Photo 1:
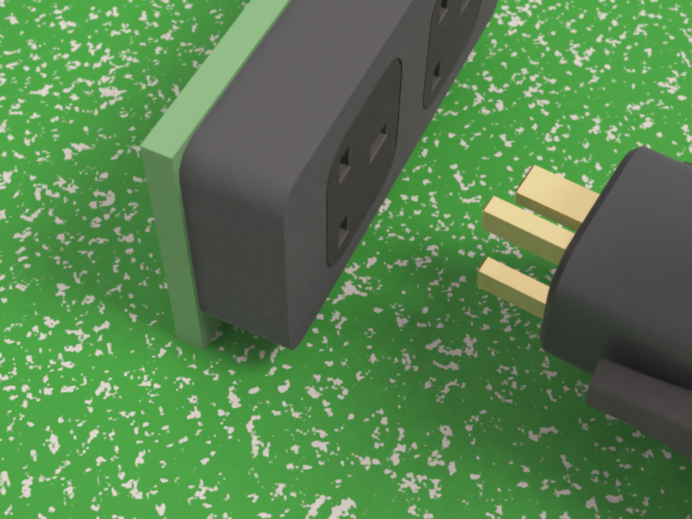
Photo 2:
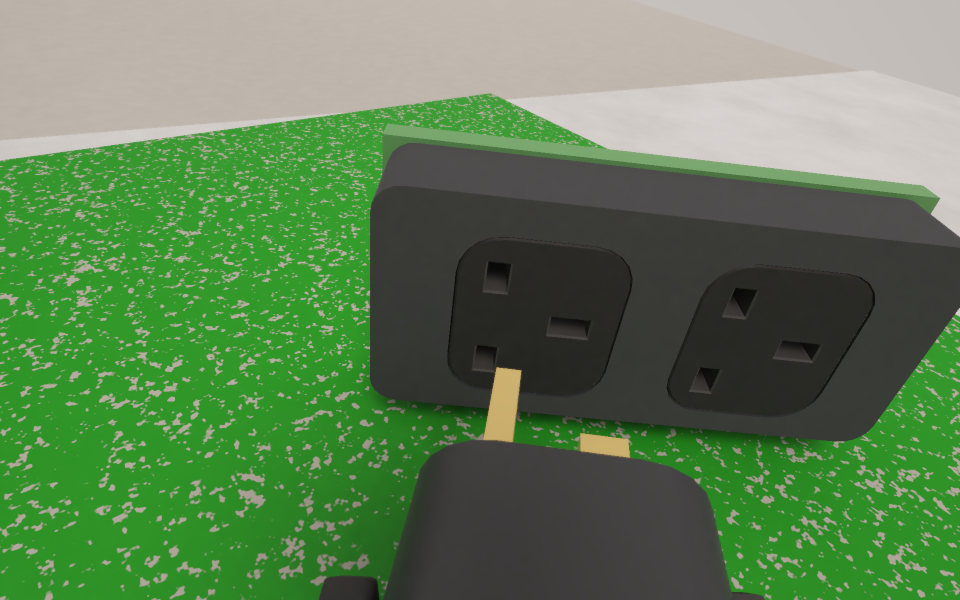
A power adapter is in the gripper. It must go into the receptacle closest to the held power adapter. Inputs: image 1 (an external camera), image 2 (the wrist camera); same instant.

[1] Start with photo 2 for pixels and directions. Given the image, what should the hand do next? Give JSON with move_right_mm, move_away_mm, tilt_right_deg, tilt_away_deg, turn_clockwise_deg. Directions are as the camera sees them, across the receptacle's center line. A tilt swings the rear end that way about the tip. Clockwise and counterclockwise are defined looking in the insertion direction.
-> {"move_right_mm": -2.4, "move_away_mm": -0.5, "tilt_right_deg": 6, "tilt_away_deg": 3, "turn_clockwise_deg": 4}
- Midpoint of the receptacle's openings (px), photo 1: (364, 165)
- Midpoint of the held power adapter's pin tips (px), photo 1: (505, 208)
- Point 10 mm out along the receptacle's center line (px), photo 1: (407, 182)
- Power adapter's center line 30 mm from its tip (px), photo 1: (640, 272)
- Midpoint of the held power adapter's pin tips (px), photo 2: (558, 436)
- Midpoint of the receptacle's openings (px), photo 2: (534, 325)
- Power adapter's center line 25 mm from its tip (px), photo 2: (553, 569)
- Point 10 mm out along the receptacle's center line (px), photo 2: (537, 355)
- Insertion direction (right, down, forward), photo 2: [0.02, -0.58, 0.81]
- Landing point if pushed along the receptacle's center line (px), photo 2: (546, 326)
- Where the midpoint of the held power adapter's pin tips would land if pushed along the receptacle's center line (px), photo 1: (369, 157)
